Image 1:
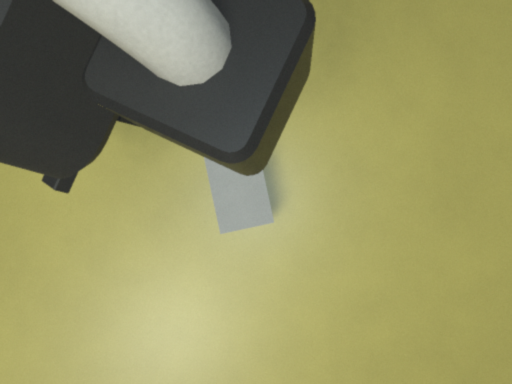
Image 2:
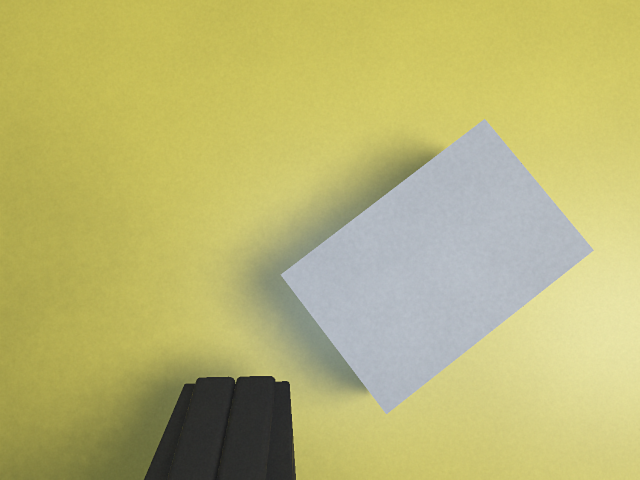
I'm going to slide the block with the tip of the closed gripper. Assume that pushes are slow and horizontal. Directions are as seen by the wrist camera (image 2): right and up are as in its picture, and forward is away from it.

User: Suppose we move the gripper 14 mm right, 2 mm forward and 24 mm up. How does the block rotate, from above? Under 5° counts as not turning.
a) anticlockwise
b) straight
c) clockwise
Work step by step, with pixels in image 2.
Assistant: The push goes from (243, 438) to (326, 293).
In image 2, it goes mostly up.
The center of mass is at (425, 266).
The push's line passes left of the center of mass.
Pushing up, left of the center of mass, turns it clockwise.
Answer: c

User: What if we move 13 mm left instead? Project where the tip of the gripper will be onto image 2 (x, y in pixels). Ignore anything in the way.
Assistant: (163, 438)

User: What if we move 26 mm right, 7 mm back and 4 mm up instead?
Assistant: (405, 424)

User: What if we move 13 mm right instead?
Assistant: (322, 438)

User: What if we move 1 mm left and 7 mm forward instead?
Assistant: (241, 425)
